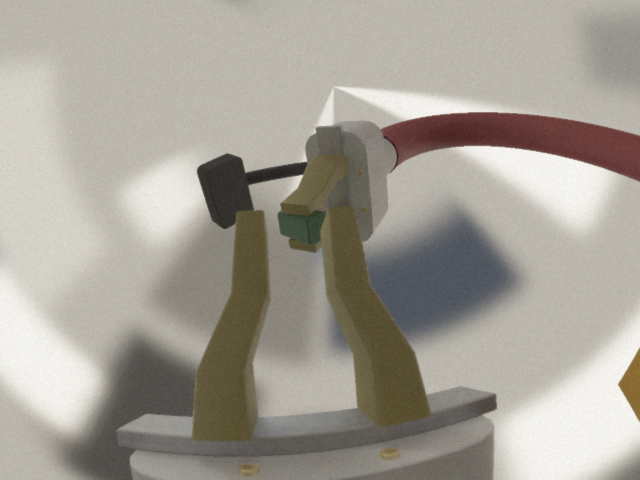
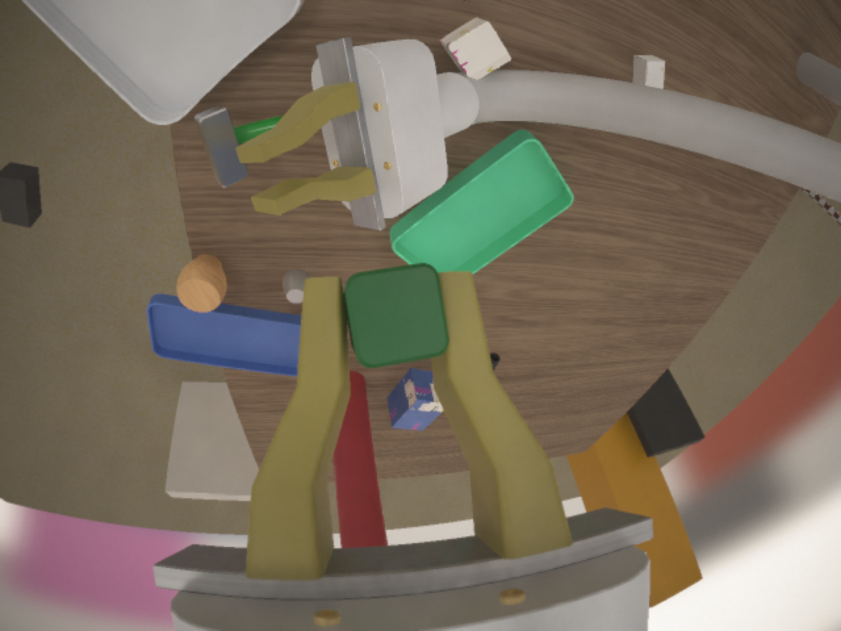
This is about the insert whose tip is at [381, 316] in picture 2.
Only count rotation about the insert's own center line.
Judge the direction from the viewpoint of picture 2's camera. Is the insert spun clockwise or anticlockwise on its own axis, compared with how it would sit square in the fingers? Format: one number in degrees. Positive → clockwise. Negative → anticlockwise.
-7
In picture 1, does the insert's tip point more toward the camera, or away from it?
Toward
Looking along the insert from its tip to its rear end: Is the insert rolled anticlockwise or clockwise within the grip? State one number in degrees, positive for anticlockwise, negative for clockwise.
-7
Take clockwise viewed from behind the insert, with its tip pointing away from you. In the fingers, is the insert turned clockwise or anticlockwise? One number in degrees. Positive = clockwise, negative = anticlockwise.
-7
